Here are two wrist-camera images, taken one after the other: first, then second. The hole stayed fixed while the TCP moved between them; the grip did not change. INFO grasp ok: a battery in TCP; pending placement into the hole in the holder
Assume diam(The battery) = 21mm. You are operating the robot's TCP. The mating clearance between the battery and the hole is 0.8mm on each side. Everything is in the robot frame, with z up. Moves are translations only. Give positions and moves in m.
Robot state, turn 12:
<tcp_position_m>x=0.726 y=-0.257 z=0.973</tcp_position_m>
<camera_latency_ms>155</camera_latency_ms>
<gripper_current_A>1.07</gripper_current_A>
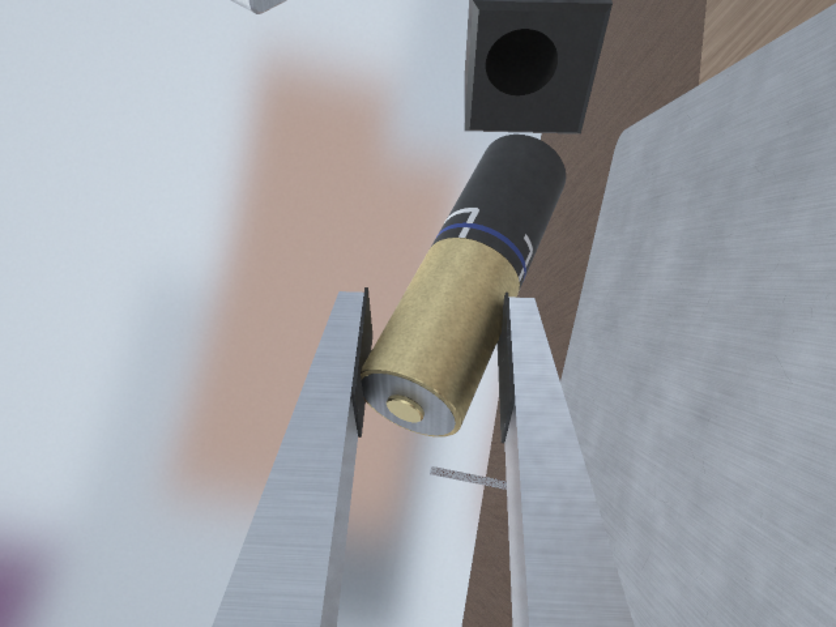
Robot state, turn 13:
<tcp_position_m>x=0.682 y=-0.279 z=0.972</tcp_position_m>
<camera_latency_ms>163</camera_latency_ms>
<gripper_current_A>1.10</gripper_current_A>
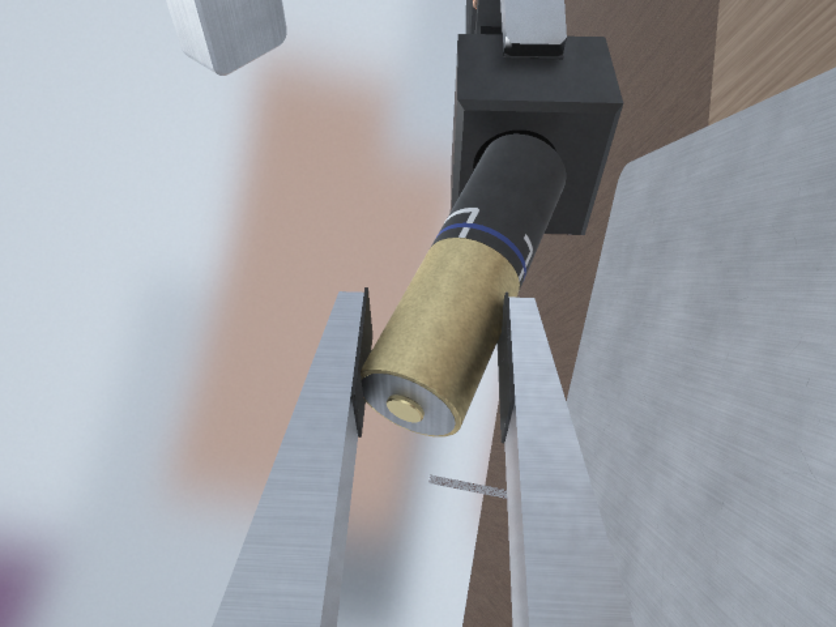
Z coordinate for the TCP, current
0.972 m
